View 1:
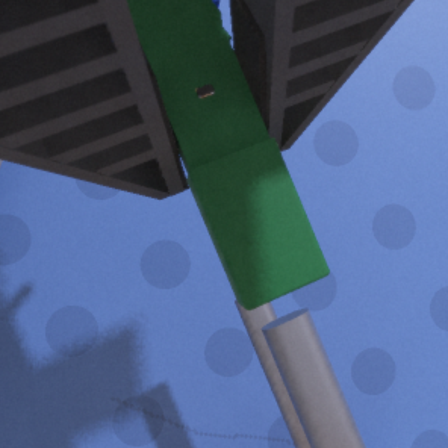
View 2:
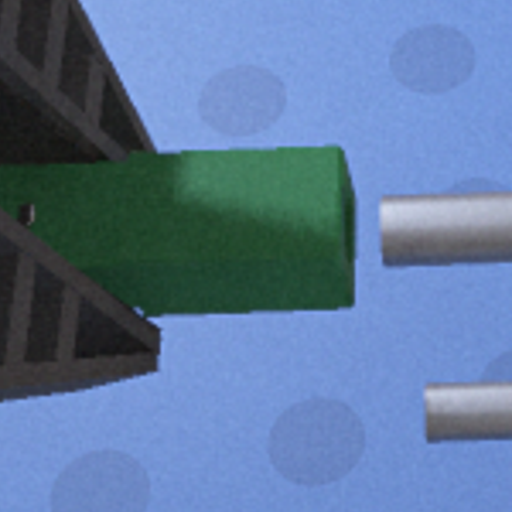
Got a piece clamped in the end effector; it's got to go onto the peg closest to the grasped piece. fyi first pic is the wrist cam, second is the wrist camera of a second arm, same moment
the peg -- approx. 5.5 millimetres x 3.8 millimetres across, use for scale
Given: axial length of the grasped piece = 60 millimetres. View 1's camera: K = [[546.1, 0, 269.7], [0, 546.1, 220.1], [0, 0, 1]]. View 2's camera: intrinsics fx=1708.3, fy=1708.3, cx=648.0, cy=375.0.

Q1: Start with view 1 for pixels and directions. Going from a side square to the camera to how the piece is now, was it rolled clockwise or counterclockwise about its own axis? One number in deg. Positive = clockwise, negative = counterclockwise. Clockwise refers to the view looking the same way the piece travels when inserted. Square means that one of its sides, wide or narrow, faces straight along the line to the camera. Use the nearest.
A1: -8.6

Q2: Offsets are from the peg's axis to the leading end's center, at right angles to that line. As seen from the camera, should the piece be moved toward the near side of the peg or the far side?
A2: near

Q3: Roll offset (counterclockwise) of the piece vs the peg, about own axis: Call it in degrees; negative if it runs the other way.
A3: 0.7

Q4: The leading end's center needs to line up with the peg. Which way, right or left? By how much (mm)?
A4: Left, 1.0 mm

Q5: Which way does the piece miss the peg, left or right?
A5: right
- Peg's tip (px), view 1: [284, 318]
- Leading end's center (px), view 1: [283, 290]
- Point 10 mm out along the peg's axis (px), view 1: [248, 231]
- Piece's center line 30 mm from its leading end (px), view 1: [176, 33]
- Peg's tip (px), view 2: [383, 231]
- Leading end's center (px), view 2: [349, 227]
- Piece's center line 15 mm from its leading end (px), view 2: [141, 235]
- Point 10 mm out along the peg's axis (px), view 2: [244, 236]
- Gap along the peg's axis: 2.7 mm
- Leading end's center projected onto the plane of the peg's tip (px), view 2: [386, 226]
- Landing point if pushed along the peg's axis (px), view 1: [292, 313]

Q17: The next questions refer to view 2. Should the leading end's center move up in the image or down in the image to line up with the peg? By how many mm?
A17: Down, 0.3 mm
